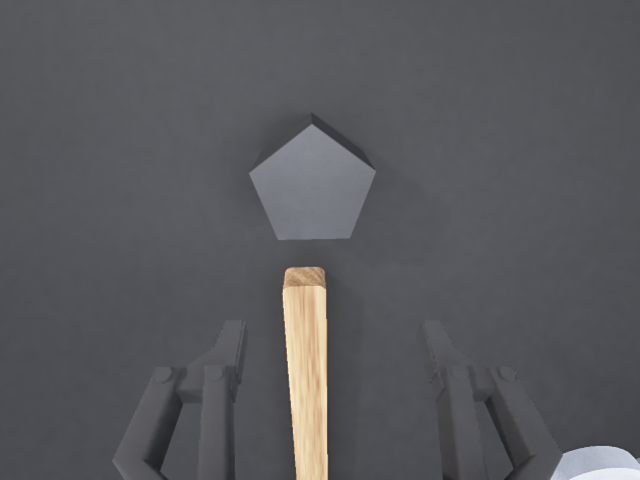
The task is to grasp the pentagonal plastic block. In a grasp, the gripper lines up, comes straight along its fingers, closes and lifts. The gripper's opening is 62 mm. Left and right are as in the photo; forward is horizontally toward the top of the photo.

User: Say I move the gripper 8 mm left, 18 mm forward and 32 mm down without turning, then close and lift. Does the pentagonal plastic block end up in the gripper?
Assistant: No
